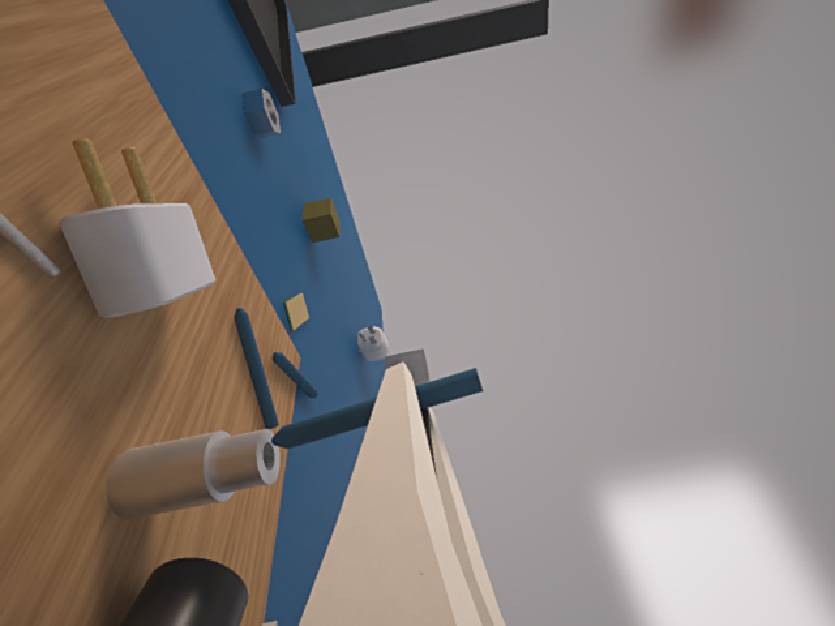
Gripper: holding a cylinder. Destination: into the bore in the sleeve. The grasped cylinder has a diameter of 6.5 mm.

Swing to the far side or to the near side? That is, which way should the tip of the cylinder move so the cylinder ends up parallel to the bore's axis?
near side
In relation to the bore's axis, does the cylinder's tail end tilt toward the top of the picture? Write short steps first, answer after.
Tip at (273, 441)
50 mm back along its center line: (442, 390)
If it were straight, that would be at (447, 407)
The difference has a component of 16.6 px toward the top of the picture
At about 3.74 px/mm, that's 16.6 / 3.74 = 4.4 mm
Its tail end leans asin(4.4 / 50) = 5° that way, so its tip points toward the bottom of the picture
=> yes
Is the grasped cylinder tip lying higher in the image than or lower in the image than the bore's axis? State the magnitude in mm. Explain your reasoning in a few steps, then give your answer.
Tip at (273, 441), bore at (268, 456)
Gap along the axis ≈ 1.2 mm
Pushed straight in, it lands at (269, 442)
Its miss has a component of 13.8 px toward the top of the picture
Scale that way ≈ 3.72 px/mm
Offset = 13.8 / 3.72 = 3.7 mm
=> 3.7 mm higher
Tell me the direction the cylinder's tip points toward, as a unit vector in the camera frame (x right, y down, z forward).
[-0.95, 0.30, 0.10]
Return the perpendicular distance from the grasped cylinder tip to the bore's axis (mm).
3.9
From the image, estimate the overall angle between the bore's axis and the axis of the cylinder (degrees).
7
